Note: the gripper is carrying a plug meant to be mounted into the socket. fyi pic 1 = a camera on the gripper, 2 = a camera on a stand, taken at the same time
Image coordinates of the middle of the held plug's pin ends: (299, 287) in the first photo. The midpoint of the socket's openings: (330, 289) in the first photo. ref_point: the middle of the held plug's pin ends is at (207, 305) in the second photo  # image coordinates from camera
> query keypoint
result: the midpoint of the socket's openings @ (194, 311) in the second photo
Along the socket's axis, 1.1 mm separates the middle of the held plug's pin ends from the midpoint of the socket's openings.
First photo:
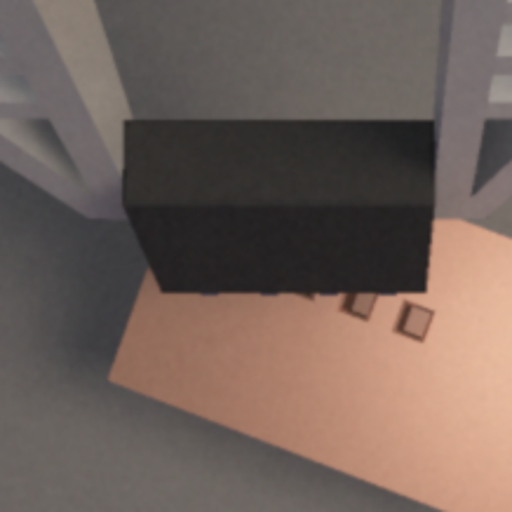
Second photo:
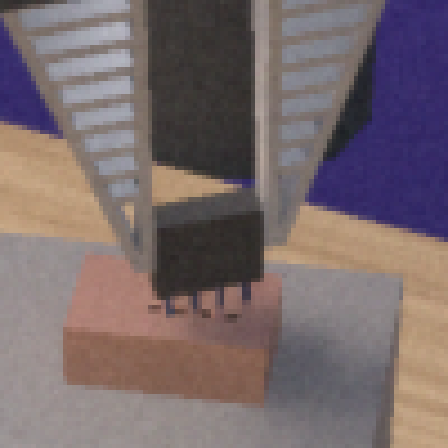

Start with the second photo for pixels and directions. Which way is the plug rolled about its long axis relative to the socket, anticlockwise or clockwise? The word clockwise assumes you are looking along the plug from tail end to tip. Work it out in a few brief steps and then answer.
Across its tip, its midline runs from (165, 314) to (249, 297)
Matched to the socket, that would run from (165, 301) to (249, 310)
So it's rolled about 22° anticlockwise
Answer: Anticlockwise
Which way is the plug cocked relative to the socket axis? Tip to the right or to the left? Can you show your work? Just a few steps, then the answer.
Tip at (207, 305)
30 mm back along its center line: (204, 210)
If it were straight, that would be at (210, 181)
The difference has a component of 5.5 px to the left
At about 5.3 px/mm, that's 5.5 / 5.3 = 1.0 mm
Its tail end leans asin(1.0 / 30) = 2° that way, so its tip points to the right
Answer: Right
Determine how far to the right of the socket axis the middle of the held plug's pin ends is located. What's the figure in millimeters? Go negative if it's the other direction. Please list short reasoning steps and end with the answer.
Tip at (207, 305), socket at (194, 311)
Gap along the axis ≈ 1.1 mm
Pushed straight in, it lands at (207, 310)
Its miss has a component of 13.1 px to the right
Scale that way ≈ 5.11 px/mm
Offset = 13.1 / 5.11 = 2.6 mm
Answer: 2.6
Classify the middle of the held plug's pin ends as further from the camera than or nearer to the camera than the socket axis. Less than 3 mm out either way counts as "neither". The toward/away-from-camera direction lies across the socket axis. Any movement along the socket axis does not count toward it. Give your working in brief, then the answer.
Tip at (207, 305), socket at (194, 311)
Gap along the axis ≈ 1.1 mm
Pushed straight in, it lands at (207, 310)
Its miss has a component of 1.2 px further from the camera
Scale that way ≈ 3.21 px/mm
Offset = 1.2 / 3.21 = 0.4 mm
Answer: neither
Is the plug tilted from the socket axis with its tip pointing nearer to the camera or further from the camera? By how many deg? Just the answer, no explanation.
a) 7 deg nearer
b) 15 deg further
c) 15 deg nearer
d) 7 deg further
b
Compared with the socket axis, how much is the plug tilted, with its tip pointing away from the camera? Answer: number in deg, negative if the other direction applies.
15
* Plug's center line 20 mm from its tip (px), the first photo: (287, 212)
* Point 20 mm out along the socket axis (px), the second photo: (195, 229)
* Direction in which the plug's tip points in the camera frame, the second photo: [0.05, 0.52, 0.85]
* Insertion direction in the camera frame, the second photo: [0.00, 0.72, 0.69]
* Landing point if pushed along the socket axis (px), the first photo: (300, 287)
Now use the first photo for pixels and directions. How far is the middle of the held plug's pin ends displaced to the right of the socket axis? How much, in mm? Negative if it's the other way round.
-2.6
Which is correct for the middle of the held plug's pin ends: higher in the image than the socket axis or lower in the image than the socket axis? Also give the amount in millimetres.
Higher, 0.2 mm
